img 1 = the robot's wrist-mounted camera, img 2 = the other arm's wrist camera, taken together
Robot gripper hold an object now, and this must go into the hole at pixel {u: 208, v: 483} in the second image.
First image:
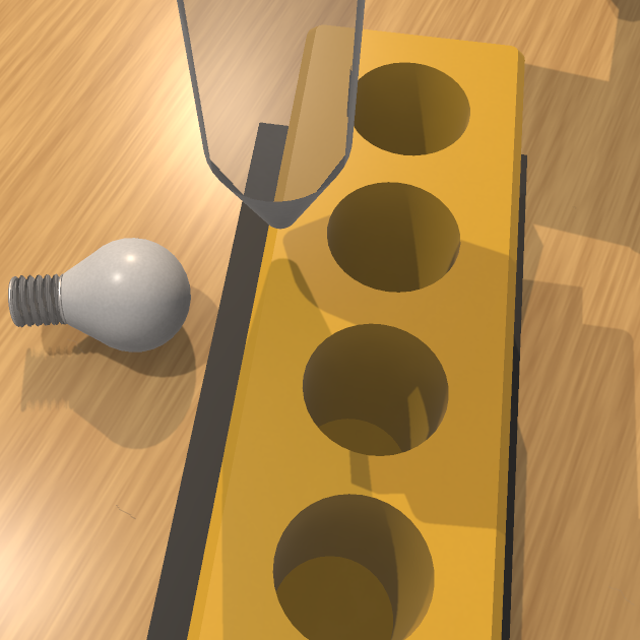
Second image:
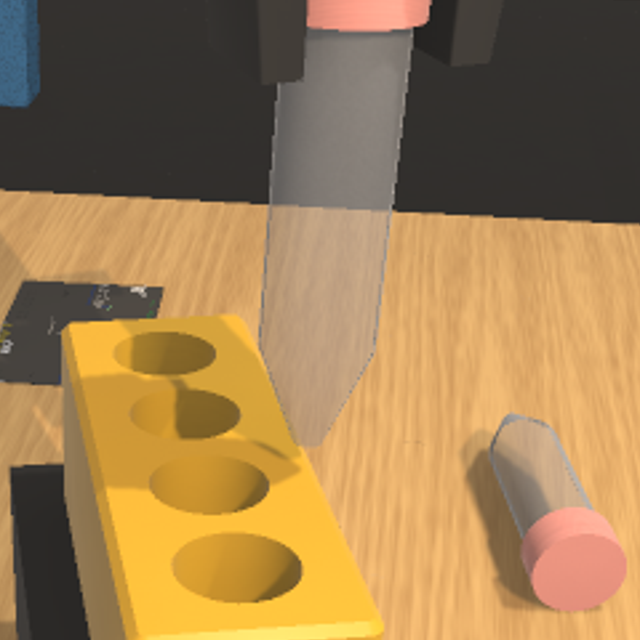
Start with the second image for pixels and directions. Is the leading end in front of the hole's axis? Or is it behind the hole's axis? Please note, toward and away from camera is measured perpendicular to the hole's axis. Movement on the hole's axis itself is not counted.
Behind
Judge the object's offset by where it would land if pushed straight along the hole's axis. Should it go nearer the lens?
Yes
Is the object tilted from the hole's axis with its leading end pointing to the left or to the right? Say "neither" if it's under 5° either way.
neither
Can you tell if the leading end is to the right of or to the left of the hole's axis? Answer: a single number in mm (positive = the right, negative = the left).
16.7
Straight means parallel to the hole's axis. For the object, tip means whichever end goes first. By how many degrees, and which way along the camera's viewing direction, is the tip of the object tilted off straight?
4.0° toward the camera
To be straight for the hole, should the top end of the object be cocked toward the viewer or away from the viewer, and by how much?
Toward the viewer, 4.0°
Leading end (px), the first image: x=280, y=215
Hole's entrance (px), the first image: x=393, y=235
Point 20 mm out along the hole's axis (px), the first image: x=414, y=148
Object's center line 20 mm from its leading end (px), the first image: x=276, y=127
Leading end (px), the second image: x=306, y=442
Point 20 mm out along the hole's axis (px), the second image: x=213, y=381
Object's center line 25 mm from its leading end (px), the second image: x=320, y=306
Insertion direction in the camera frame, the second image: [0.01, 0.82, 0.58]
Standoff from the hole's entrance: 5.5 mm
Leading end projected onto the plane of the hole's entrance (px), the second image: x=304, y=469
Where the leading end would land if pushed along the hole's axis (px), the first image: x=280, y=236
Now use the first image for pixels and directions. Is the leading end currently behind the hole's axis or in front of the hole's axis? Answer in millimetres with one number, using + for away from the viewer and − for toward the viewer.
-2.8
